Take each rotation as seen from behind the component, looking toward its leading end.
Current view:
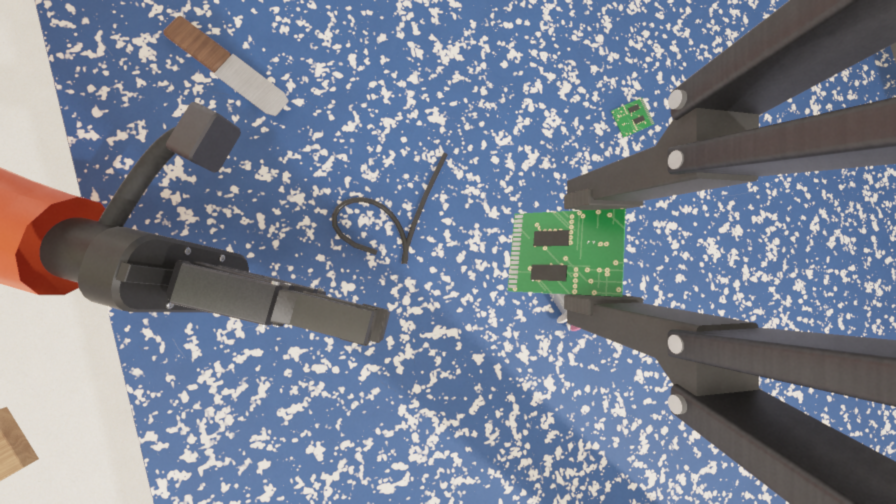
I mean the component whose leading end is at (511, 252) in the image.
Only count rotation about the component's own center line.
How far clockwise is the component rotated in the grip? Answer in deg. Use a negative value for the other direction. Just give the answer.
+13

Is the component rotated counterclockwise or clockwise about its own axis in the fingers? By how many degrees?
Clockwise, 13 degrees
